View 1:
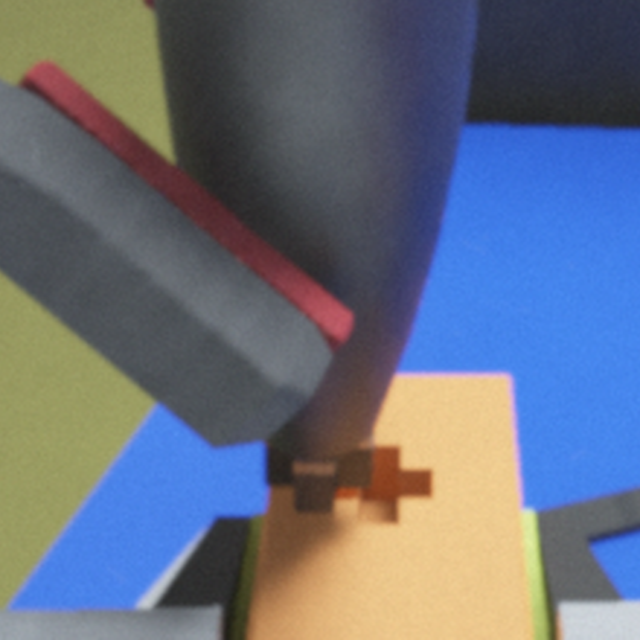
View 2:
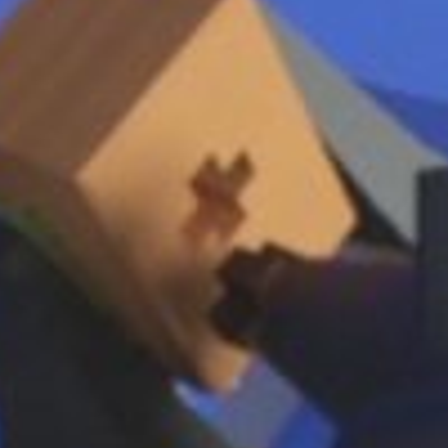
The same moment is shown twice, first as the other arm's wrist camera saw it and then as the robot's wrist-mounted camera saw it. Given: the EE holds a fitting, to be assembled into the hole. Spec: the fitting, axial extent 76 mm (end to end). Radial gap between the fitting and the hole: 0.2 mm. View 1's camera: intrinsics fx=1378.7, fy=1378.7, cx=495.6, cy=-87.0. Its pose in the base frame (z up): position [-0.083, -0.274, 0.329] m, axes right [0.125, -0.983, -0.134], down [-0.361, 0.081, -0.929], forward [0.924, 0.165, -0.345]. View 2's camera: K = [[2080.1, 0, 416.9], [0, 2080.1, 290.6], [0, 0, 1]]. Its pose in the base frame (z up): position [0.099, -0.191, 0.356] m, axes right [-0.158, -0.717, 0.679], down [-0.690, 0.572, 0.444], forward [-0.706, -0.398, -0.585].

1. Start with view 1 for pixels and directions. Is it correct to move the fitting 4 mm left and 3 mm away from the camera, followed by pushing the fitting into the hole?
No. That move goes the wrong way. Move the fitting 4 mm right and 3 mm away from the camera. Then guide it straight in.

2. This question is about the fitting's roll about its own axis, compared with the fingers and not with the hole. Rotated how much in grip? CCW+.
+15°

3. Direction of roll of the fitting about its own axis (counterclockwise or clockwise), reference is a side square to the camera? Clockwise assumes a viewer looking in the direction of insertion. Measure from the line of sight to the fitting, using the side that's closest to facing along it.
clockwise

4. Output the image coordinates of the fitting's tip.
(319, 473)

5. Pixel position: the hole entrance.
(380, 483)

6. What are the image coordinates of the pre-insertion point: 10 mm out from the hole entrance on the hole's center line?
(381, 378)

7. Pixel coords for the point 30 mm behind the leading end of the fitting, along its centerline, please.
(318, 114)

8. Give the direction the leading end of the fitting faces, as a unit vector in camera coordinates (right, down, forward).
[-0.04, 0.93, 0.37]

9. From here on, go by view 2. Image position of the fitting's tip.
(240, 288)

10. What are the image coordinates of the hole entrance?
(218, 200)

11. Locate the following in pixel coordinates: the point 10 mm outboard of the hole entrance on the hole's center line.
(324, 244)

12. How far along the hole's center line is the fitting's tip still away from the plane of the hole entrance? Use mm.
4 mm

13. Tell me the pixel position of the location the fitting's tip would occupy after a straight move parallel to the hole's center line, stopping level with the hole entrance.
(198, 270)

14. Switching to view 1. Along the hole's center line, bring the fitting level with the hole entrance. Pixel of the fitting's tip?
(320, 516)
